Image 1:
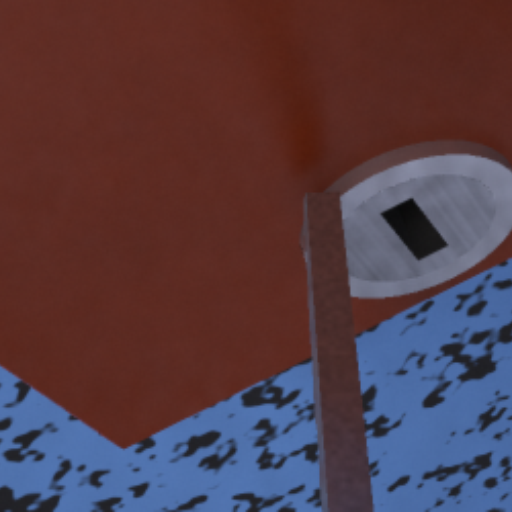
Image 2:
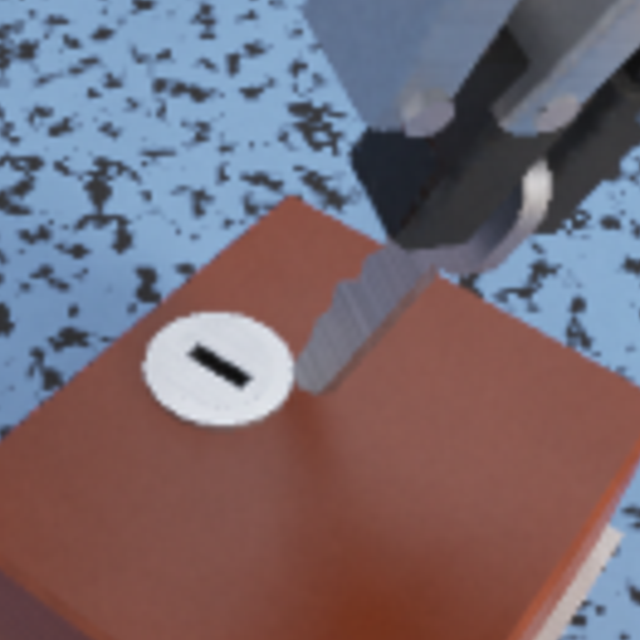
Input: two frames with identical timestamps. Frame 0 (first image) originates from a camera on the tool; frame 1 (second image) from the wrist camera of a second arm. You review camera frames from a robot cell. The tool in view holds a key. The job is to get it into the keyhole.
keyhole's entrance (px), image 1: (415, 229)
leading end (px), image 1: (320, 212)
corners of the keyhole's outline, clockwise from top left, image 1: (379, 213), (411, 197), (448, 245), (418, 260)
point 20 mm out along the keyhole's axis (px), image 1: (502, 456)
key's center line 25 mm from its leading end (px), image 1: (342, 475)
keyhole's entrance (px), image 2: (219, 366)
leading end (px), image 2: (302, 376)
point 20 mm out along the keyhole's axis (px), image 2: (229, 257)
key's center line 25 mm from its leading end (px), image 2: (390, 270)
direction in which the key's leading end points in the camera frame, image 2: [-0.40, 0.52, 0.75]
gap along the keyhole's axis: 0.8 mm
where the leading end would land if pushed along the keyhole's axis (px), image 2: (301, 380)
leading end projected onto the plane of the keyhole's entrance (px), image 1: (317, 204)
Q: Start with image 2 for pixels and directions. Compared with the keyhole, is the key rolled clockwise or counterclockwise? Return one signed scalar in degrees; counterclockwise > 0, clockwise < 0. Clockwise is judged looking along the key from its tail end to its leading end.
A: -27
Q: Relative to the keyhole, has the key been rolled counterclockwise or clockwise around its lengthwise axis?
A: clockwise
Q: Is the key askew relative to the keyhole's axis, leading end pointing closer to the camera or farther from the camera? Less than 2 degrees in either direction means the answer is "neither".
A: farther
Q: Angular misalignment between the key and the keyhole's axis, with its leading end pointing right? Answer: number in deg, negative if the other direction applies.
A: -19
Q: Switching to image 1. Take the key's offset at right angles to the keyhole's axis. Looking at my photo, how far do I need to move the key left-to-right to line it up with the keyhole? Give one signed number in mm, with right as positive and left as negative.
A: +7.1 mm
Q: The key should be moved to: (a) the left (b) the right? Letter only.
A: b
